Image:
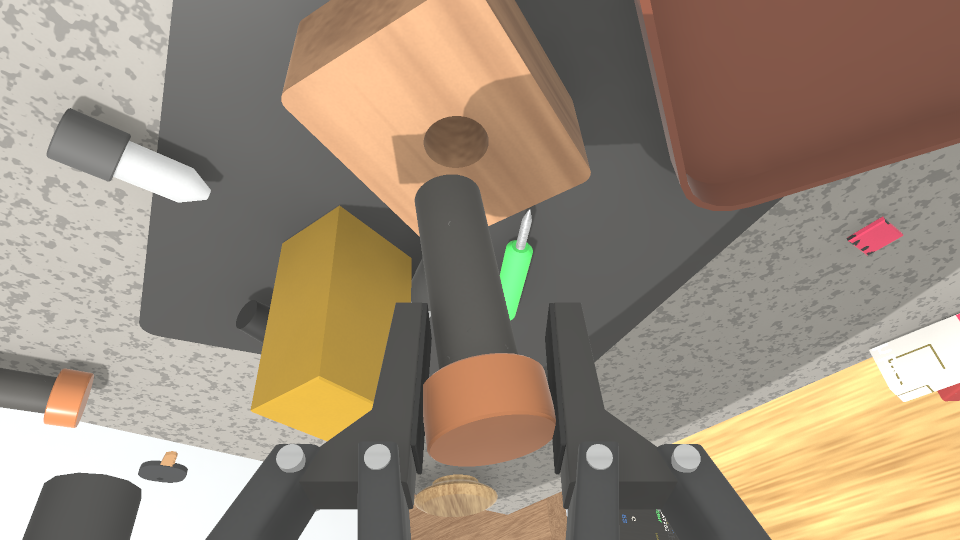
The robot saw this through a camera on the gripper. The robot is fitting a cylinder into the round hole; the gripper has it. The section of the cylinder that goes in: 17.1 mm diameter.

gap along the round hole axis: 15.1 mm
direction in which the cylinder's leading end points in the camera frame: [-0.18, -0.80, 0.57]
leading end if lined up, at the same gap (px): (458, 181)
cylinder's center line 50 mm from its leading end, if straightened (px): (454, 366)
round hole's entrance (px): (456, 142)
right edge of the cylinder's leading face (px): (480, 194)
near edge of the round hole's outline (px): (455, 116)
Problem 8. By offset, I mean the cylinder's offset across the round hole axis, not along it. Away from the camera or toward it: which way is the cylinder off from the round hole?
away
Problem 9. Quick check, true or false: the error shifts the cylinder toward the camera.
False
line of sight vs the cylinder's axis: 47 deg
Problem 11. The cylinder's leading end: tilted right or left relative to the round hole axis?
left
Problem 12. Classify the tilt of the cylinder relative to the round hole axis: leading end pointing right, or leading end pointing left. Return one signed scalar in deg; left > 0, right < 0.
6
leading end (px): (447, 198)
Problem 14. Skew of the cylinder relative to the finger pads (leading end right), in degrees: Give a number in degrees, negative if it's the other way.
-10
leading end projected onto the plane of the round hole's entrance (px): (446, 160)
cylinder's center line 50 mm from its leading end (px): (480, 370)
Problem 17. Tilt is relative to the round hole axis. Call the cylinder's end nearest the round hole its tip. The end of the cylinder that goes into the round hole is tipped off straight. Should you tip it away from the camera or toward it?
away
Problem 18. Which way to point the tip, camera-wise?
Away from the camera.
